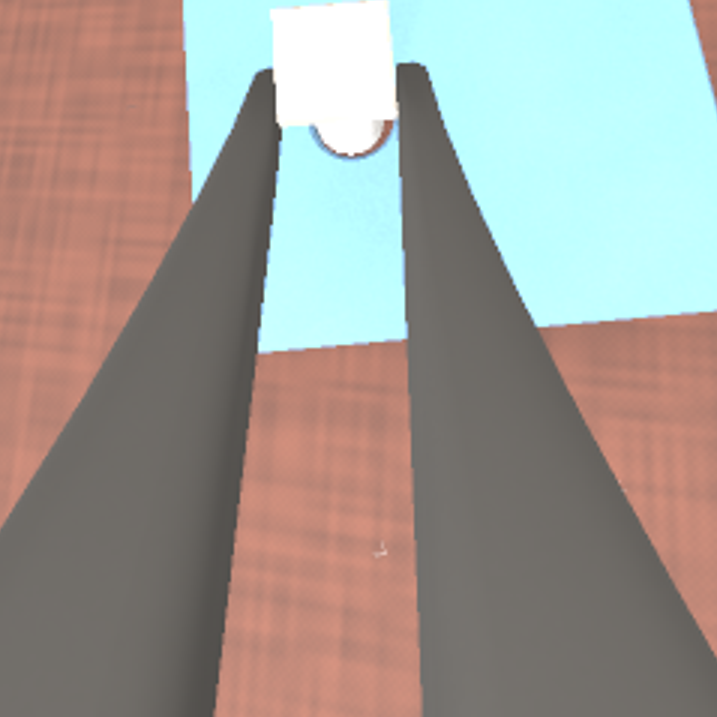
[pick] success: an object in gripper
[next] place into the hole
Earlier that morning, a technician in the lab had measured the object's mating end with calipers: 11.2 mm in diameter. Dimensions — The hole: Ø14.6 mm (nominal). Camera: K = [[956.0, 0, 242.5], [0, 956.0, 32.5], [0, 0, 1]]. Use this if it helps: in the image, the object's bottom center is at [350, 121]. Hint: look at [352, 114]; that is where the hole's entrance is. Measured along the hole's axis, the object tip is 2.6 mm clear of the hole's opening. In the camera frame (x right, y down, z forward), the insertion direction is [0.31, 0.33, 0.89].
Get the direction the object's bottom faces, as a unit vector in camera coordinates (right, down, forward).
[0.17, 0.30, 0.94]
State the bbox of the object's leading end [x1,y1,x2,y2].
[317, 89, 383, 153]
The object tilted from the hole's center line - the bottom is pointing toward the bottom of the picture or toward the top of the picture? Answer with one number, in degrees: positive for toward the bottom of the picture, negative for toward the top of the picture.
-3
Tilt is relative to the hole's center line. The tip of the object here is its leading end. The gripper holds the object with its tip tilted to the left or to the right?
The tip is tilted to the left.
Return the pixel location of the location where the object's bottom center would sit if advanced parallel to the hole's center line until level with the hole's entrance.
[353, 125]
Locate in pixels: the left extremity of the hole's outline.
[311, 118]
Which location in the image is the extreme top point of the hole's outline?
[350, 74]
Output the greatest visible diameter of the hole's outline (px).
84 px
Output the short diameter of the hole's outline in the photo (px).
79 px
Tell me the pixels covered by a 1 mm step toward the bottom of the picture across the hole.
5.6
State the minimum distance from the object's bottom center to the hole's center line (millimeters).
1.9 mm
